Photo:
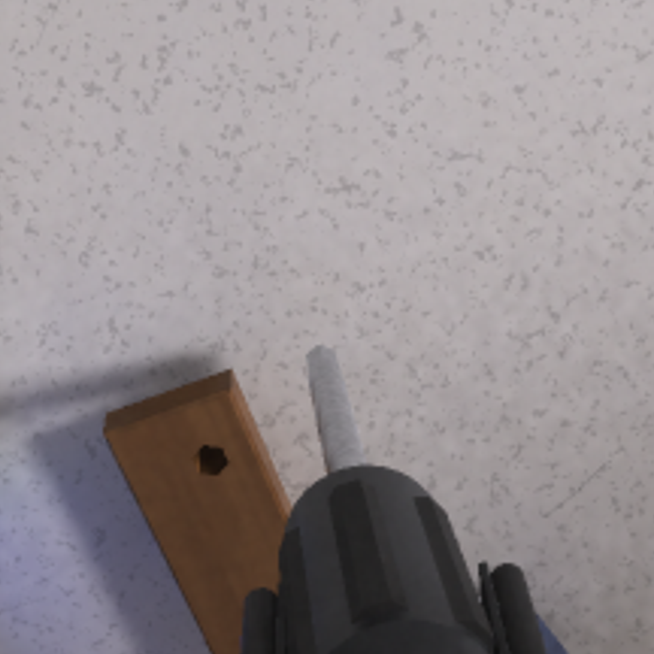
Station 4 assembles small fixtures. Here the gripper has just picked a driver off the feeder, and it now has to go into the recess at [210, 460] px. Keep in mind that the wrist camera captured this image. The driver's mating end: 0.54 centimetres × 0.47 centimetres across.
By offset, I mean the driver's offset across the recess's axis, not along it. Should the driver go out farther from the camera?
Yes

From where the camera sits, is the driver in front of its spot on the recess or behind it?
in front

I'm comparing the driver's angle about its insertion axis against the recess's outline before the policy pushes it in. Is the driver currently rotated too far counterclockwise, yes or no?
No.

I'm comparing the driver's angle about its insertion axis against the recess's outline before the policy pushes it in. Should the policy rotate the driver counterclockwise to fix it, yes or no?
Yes.

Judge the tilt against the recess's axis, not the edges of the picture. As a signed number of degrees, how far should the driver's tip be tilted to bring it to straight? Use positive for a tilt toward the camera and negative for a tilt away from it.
+7°

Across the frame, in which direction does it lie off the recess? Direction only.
right

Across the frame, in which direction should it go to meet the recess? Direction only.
left
